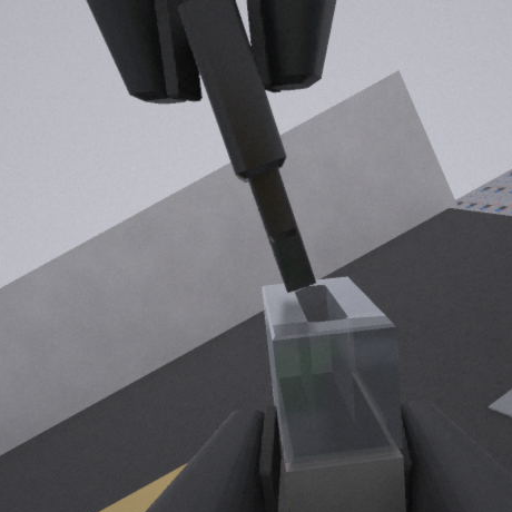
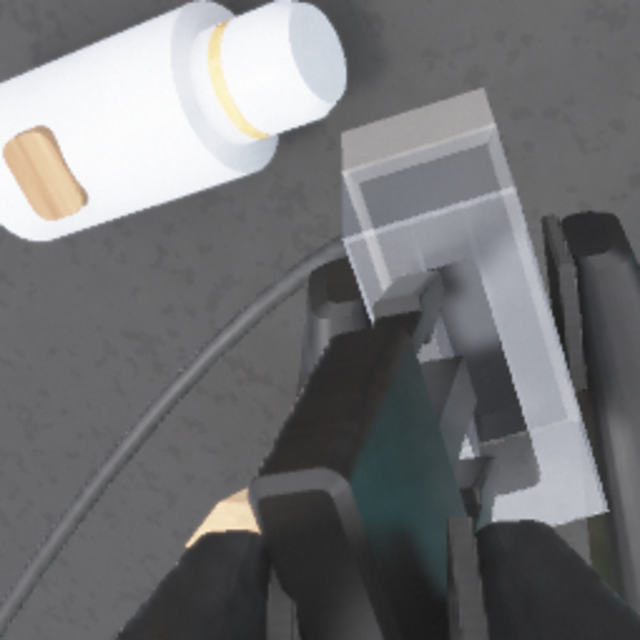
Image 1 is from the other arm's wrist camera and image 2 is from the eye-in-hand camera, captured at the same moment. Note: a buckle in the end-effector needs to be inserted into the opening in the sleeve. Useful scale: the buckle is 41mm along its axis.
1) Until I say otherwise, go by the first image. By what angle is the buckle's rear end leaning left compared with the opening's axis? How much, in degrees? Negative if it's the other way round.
13

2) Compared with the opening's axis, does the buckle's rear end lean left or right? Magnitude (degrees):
13° left

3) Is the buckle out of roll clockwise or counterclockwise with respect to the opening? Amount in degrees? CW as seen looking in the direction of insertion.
1° clockwise

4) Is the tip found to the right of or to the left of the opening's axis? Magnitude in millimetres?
3.0 mm left

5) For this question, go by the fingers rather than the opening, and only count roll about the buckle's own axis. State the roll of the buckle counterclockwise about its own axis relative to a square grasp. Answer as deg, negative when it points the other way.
15

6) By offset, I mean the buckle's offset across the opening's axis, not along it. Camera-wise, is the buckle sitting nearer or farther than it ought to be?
farther

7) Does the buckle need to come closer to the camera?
Yes.

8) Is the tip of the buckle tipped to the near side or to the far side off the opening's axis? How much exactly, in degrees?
2° to the near side

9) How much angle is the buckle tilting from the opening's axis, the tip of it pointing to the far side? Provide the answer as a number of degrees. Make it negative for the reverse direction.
-2

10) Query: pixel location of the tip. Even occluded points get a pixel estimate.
(296, 278)

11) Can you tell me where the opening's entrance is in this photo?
(317, 301)

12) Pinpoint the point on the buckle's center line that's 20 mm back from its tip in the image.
(255, 157)

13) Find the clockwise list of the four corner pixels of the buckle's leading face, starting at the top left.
(280, 274), (304, 266), (316, 283), (287, 293)

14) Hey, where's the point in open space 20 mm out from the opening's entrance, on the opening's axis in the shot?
(306, 172)

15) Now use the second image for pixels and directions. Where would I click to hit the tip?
(447, 379)

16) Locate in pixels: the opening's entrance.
(481, 383)

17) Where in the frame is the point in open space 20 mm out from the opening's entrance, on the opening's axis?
(502, 492)

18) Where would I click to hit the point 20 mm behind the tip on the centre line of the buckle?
(407, 493)

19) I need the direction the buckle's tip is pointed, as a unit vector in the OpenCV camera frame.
[0.26, -0.45, 0.85]

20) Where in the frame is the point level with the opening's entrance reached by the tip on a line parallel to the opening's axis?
(445, 363)

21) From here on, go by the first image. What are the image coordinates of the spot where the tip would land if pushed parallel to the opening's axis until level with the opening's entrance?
(298, 299)

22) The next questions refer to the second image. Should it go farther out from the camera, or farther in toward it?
Farther out from the camera, 2.8 mm.

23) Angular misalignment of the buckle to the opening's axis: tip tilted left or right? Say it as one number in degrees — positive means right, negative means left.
13
